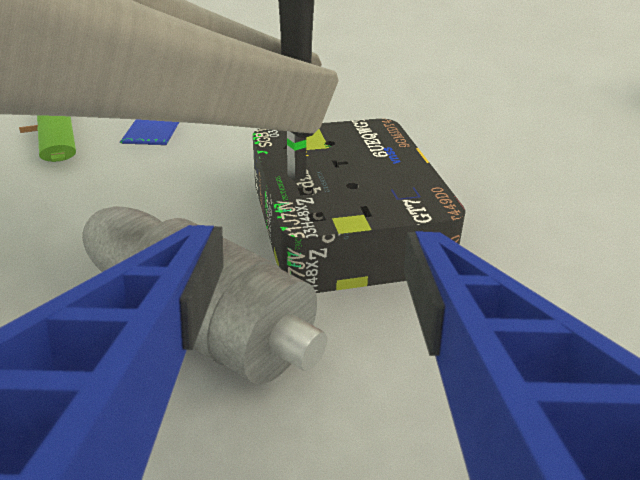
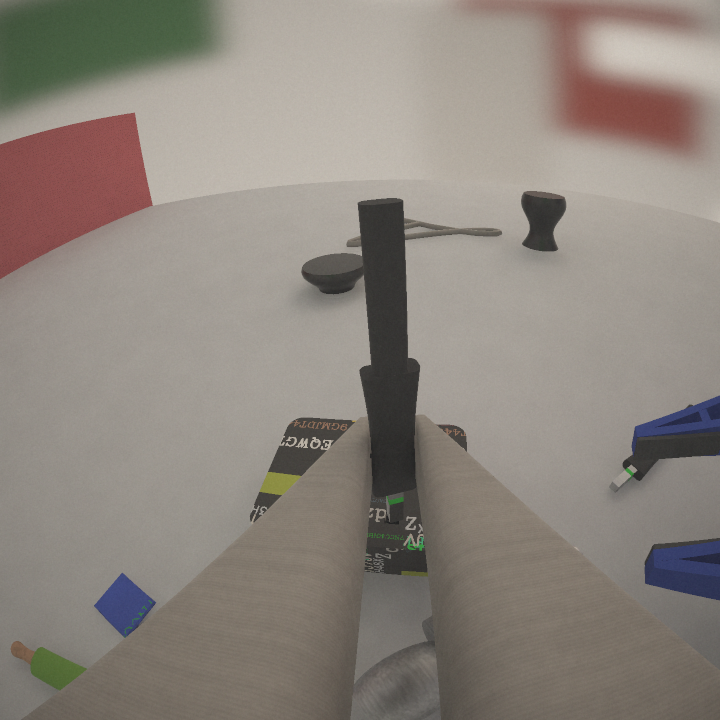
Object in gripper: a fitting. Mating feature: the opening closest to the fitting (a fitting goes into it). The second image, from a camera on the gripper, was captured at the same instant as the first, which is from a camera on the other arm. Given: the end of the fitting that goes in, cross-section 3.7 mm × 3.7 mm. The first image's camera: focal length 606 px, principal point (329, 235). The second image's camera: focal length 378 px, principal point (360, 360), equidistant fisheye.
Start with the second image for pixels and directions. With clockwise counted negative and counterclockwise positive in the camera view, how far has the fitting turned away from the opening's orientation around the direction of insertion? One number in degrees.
+22°

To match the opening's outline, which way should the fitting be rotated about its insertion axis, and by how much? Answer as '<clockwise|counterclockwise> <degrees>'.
clockwise 22

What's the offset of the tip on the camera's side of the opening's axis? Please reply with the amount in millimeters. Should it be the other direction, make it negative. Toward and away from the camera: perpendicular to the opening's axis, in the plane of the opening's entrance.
3.0

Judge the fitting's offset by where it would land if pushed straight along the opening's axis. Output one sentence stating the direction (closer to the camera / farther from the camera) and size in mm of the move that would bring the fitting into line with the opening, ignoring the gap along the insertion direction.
Move it 3.0 mm farther from the camera.

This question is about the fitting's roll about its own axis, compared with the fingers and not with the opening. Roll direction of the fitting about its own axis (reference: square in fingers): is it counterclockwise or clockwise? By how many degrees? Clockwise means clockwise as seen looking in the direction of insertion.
Counterclockwise, 15°

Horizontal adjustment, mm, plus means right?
-0.7 mm

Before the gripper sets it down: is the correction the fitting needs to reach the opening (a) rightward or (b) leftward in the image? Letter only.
b

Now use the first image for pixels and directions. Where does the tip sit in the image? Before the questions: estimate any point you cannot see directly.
(297, 176)

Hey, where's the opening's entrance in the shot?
(306, 190)

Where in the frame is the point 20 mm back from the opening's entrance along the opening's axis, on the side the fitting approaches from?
(306, 124)

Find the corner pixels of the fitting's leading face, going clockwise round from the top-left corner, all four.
(287, 175), (299, 171), (306, 177), (294, 181)

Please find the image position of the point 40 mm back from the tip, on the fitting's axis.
(296, 27)

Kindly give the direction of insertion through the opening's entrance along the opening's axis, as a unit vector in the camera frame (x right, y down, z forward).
[-0.03, 0.82, 0.57]

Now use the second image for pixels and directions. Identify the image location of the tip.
(394, 516)

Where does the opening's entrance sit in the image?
(392, 517)

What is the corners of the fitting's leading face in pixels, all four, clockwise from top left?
(386, 512), (399, 509), (403, 520), (390, 523)

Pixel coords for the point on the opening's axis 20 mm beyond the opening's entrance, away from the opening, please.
(390, 475)

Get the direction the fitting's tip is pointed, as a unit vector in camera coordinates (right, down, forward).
[0.08, 0.83, 0.56]

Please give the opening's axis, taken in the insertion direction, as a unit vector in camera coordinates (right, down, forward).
[0.08, 0.83, 0.56]

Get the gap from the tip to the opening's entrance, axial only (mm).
5.4 mm

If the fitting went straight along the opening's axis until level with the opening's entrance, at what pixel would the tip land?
(395, 526)

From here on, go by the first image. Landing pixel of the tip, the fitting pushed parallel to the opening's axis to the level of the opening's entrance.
(297, 193)
